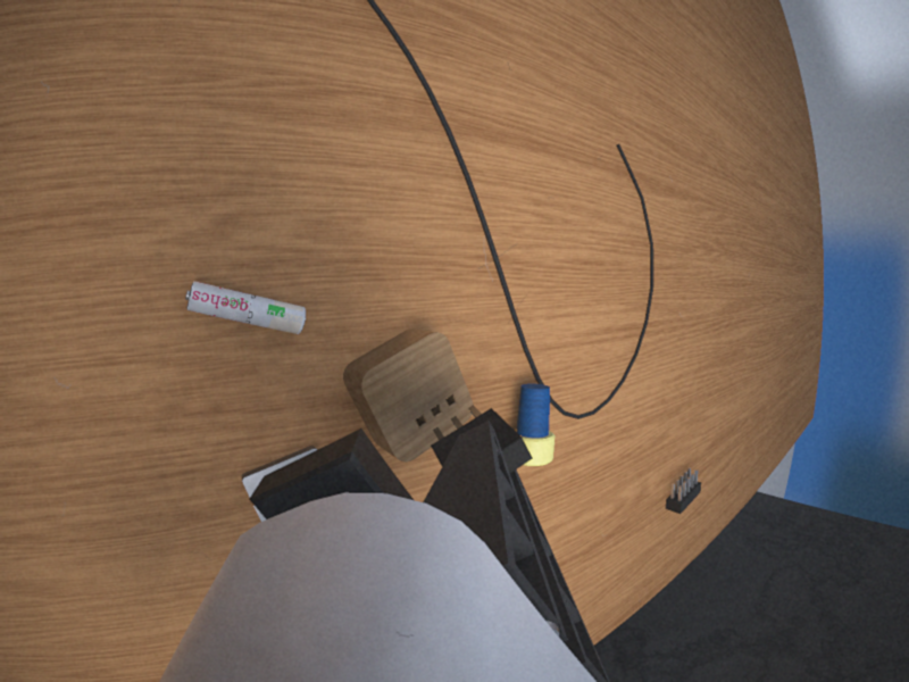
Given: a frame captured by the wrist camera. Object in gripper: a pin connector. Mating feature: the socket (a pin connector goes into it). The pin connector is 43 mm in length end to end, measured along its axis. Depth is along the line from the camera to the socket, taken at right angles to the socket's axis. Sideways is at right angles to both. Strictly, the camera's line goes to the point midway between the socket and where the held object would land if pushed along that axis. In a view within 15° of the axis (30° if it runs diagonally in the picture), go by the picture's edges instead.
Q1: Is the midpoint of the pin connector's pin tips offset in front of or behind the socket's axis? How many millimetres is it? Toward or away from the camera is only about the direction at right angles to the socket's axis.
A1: in front, 1.2 mm
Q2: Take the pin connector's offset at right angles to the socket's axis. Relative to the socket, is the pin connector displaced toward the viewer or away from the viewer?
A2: Toward the viewer
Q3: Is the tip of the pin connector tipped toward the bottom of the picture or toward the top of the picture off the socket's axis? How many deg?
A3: up, 13°
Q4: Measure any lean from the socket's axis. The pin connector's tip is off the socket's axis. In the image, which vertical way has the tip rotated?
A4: Up
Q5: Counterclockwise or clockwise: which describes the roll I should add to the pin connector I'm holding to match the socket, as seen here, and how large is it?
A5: Clockwise, 6°.
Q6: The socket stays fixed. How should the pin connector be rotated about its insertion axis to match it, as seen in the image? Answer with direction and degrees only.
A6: clockwise 6 degrees
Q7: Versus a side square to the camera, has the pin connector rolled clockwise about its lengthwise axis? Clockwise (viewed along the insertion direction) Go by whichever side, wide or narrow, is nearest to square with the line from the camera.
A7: yes
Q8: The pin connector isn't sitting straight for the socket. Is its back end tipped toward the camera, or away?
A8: Toward
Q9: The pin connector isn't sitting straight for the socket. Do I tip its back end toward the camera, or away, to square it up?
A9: Away
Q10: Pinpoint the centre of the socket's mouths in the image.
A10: [436, 411]
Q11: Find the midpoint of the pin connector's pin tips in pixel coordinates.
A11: [454, 419]
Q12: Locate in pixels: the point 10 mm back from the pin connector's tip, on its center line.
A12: [461, 429]
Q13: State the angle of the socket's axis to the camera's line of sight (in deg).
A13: 35°
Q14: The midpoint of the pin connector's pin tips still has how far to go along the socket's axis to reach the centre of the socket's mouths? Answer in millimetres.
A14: 15.0 mm
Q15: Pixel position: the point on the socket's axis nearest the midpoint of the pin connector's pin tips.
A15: [457, 419]
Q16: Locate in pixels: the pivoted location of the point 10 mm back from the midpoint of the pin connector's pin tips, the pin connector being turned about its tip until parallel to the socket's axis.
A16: [469, 426]
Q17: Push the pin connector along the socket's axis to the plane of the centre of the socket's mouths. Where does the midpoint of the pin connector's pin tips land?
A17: [434, 411]
